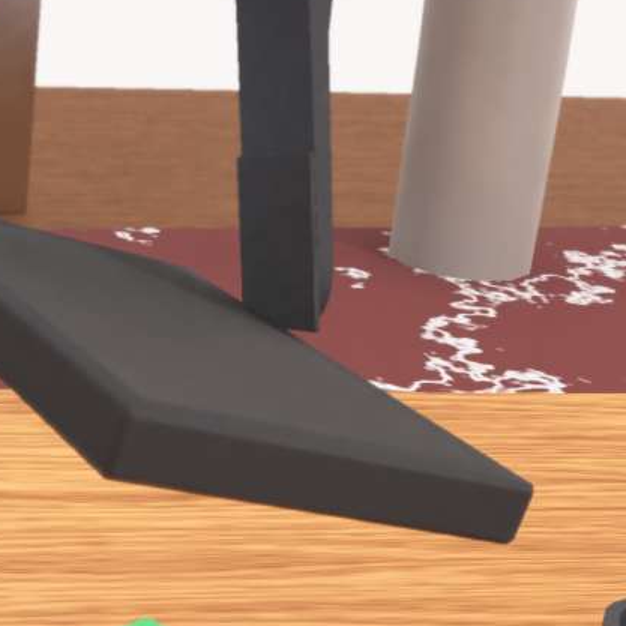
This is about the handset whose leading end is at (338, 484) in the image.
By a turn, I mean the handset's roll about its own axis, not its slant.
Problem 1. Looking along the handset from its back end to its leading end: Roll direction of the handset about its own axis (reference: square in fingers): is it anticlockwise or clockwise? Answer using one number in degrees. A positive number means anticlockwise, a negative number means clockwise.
16

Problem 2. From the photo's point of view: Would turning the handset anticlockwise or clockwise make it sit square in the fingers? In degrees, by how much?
16° anticlockwise

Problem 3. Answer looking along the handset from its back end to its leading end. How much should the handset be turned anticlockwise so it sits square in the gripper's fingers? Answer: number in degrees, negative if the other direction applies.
-16

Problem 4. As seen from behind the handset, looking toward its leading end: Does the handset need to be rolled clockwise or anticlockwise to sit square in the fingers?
clockwise
